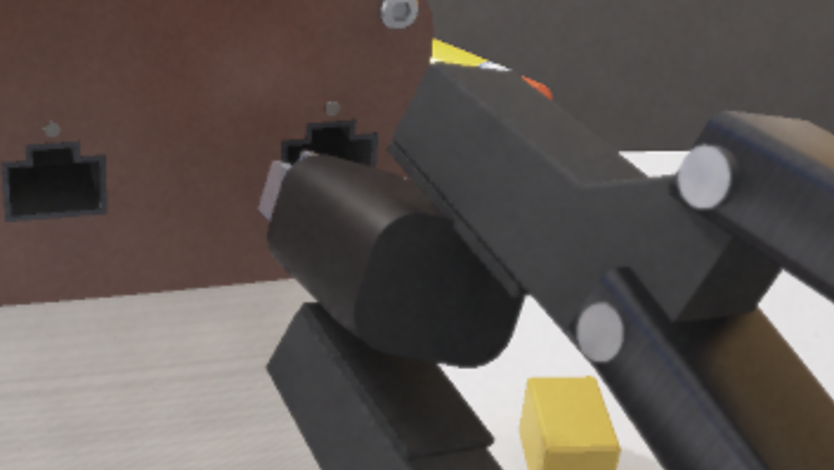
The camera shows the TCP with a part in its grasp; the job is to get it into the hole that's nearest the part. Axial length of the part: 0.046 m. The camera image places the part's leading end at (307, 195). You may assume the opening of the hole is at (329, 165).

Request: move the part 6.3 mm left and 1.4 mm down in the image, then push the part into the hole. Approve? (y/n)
No. That move goes the wrong way. Tilt the part's back end 14.5° down in the image, pivoting on its tip. Roll it 19.5° counterclockwise, as seen from its back end. Shift the part 6.3 mm right and 1.4 mm down in the image. Then slide it straight in.
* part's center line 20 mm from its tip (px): (356, 230)
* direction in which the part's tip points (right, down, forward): [-0.20, -0.09, 0.97]
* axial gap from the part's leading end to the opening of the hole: 11.0 mm
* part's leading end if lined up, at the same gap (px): (353, 200)
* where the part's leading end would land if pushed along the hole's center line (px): (284, 160)
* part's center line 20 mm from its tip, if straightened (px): (355, 272)
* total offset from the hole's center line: 6.5 mm
